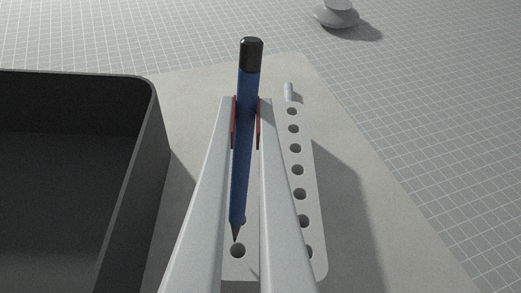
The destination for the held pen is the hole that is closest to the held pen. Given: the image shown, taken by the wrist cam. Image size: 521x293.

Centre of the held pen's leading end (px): [234, 242]
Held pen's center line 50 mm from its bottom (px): [240, 176]
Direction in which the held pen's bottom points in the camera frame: [-0.10, 0.81, 0.58]
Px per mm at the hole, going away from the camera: 1.6
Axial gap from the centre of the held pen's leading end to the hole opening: 7 mm
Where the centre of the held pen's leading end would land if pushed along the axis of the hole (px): [234, 247]
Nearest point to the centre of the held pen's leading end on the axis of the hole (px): [238, 245]
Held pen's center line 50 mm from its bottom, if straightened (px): [234, 196]
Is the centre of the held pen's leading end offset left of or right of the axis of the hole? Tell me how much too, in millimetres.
Left, 2 mm
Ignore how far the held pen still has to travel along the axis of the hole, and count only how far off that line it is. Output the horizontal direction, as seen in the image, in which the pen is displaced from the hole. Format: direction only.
left
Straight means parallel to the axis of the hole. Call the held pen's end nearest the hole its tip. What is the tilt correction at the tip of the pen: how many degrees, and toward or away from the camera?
14° away from the camera
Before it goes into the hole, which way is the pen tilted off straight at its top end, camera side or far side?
Far side
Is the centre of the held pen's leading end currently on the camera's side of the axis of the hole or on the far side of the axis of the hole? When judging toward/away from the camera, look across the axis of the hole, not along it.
Far side
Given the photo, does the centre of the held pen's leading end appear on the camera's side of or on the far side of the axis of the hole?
Far side
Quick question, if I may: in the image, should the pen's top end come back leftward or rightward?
It should come back 3° leftward.
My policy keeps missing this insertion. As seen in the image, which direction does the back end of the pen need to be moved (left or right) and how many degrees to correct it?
Left, 3 degrees
